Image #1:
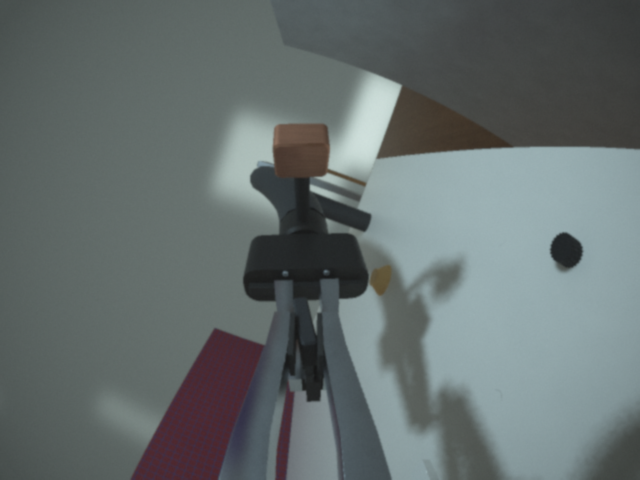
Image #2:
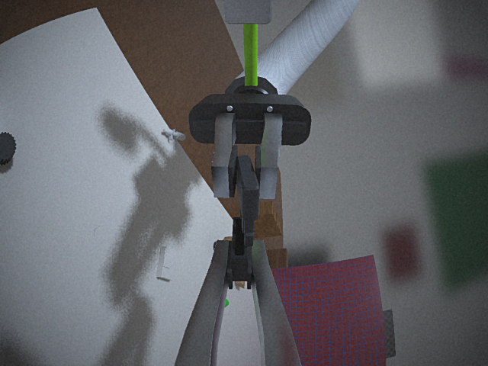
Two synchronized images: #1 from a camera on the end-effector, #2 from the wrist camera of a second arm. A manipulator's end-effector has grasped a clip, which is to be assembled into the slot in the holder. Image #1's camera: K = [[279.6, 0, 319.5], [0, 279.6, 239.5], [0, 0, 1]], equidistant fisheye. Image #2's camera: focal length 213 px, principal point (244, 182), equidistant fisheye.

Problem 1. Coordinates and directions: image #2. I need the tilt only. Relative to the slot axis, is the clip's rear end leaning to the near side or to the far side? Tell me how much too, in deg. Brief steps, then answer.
Leading end at (246, 230)
30 mm back along its center line: (246, 187)
If it were straight, that would be at (246, 188)
The difference has a component of 0.2 px to the far side
At about 1.15 px/mm, that's 0.2 / 1.15 = 0.2 mm
Its rear end leans asin(0.2 / 30) = 0° that way
Answer: 0°

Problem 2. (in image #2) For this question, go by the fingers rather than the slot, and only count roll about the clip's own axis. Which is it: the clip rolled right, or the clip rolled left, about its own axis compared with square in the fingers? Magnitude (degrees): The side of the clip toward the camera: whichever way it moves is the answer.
right, 10°

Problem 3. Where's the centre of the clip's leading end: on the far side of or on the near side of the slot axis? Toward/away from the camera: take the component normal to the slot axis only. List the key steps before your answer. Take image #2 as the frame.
Image #2: leading end at (246, 230), slot at (239, 235)
Image #1: leading end at (305, 365), slot at (311, 359)
Let g be the gap along the axis, d the offset away from image #2's camera, and s the offset to the right in image #2
s ≈ 3.8 mm
In image #2 it looks 3.1 mm out along the axis: 0.67 g + 0.74 d - 0.02 s = 3.1
In image #1 it looks -3.3 mm out along the axis: 0.58 g - 0.81 d - 0.04 s = -3.3
Solving: g = 0.3 mm, d = 4.1 mm
Answer: far side

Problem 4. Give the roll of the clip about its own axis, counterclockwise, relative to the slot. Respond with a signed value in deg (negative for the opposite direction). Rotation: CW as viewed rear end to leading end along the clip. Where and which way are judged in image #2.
7

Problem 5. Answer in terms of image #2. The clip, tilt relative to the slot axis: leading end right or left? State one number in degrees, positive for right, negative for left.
0
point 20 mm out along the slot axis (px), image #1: (311, 338)
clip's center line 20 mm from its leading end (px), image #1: (305, 344)
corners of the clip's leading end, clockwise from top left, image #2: (239, 216), (247, 215), (253, 246), (244, 246)
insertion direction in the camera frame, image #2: [0.00, 0.83, 0.55]
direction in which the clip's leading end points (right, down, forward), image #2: [0.00, 0.84, 0.55]
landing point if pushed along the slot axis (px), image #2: (246, 230)
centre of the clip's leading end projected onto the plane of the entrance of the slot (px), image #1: (305, 365)

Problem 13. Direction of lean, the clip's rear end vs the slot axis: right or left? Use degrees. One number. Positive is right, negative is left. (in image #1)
0
